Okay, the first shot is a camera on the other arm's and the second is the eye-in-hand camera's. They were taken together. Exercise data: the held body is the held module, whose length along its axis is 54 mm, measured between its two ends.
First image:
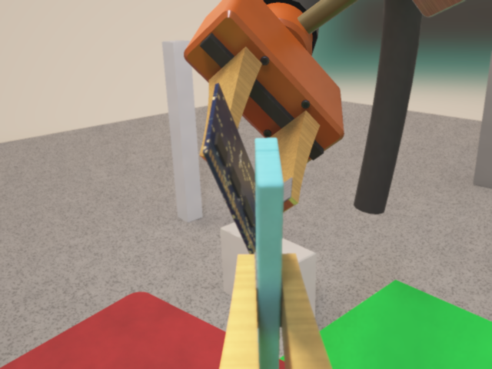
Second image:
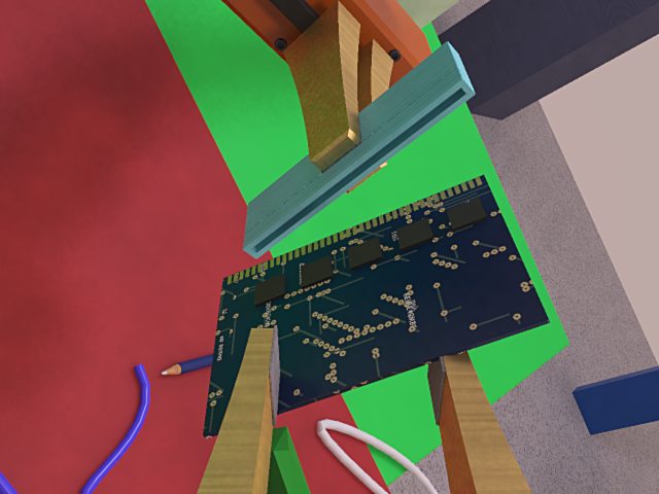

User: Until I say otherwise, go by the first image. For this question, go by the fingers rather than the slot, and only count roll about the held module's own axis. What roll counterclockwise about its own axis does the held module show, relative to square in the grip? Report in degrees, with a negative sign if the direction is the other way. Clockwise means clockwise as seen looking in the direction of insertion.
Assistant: 25
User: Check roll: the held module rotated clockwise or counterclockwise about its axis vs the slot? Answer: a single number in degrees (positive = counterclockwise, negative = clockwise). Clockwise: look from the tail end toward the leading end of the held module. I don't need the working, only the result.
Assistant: -18
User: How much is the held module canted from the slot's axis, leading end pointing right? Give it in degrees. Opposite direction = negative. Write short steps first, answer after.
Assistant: Leading end at (248, 246)
50 mm back along its center line: (249, 169)
If it were straight, that would be at (246, 173)
The difference has a component of 2.9 px right
At about 2.28 px/mm, that's 2.9 / 2.28 = 1.3 mm
Its tail end leans asin(1.3 / 50) = 1° that way, so its leading end points left
=> -1
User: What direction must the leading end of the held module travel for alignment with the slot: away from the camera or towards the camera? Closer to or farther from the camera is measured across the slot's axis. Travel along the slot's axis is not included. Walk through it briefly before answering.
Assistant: The first image: leading end at (248, 246), slot at (265, 258)
The second image: leading end at (348, 230), slot at (348, 178)
Let g be the gap along the axis, d the offset away from the first image's camera, and s the offset to the right in the first image
s ≈ -5.7 mm
In the first image it looks 4.5 mm out along the axis: 0.65 g - 0.76 d - 0.02 s = 4.5
In the second image it looks 14.5 mm out along the axis: 0.58 g + 0.48 d - 0.66 s = 14.5
Solving: g = 13.6 mm, d = 5.9 mm
=> Towards
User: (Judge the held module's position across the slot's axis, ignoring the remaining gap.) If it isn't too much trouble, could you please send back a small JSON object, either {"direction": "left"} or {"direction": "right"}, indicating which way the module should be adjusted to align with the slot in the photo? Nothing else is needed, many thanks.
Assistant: {"direction": "right"}
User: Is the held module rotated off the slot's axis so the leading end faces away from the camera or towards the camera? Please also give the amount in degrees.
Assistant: Away, 3 degrees
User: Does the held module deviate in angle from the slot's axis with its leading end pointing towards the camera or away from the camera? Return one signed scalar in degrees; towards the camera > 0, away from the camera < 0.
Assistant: -3
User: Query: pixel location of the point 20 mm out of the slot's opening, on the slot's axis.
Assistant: (263, 221)
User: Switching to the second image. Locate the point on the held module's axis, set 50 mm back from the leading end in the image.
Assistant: (364, 367)
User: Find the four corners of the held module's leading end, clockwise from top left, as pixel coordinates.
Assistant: (228, 275), (477, 176), (479, 181), (231, 279)
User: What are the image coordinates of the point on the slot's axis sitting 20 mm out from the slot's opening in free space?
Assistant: (352, 222)
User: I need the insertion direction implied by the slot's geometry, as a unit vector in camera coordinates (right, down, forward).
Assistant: [-0.04, -0.66, 0.75]
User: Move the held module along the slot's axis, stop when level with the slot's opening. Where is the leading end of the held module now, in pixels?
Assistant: (345, 201)
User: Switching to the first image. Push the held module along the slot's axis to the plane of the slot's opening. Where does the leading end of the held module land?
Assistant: (248, 273)
